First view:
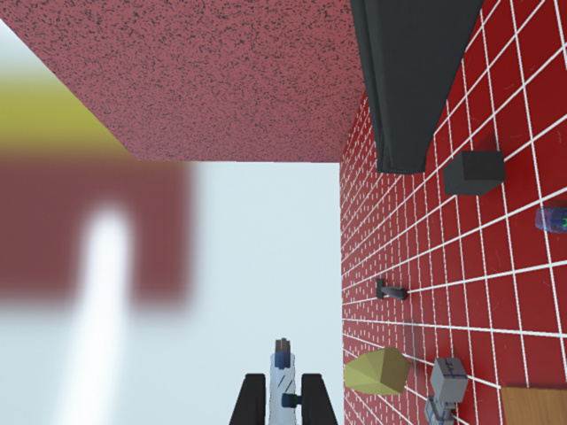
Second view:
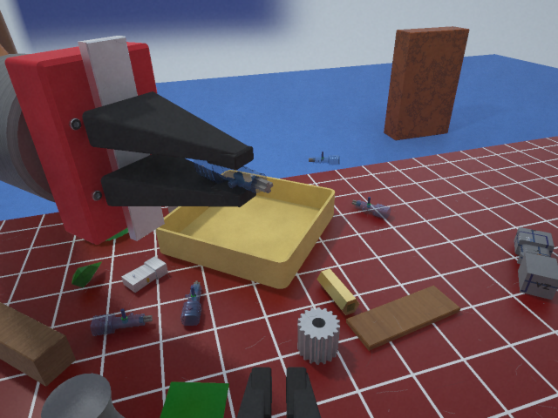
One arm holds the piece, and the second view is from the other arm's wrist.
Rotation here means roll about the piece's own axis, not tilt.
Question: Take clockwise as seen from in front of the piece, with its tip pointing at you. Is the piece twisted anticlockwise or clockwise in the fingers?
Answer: anticlockwise
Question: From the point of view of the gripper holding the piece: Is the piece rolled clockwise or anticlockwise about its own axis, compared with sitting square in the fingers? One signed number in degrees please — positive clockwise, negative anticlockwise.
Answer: +12
